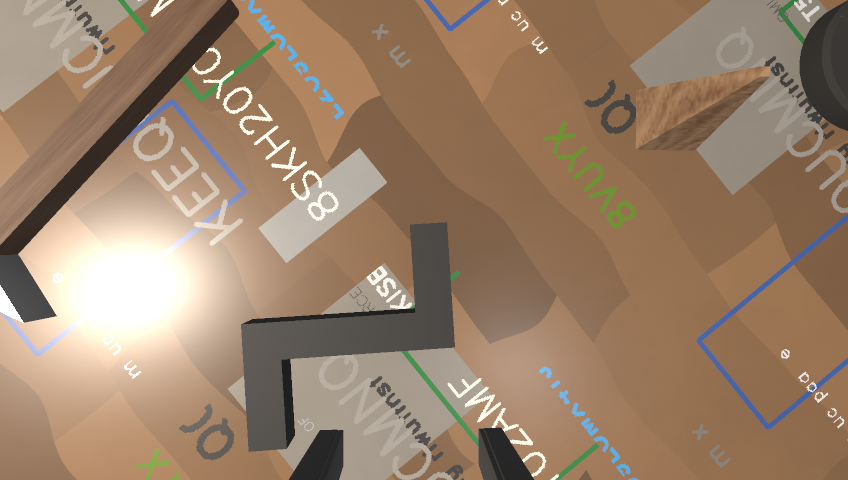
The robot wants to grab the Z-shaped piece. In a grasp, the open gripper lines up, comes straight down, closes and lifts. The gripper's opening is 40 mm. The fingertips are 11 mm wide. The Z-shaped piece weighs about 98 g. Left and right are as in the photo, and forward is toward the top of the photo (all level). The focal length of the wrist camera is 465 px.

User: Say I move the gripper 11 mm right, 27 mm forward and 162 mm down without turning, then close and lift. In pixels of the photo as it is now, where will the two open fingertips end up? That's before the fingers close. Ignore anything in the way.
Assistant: [396, 295] and [458, 295]

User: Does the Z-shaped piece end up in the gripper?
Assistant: Yes.

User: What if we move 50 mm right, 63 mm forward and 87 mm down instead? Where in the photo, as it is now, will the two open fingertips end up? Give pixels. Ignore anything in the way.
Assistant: [473, 239] and [554, 239]

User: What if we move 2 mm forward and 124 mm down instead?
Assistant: [375, 348] and [446, 347]
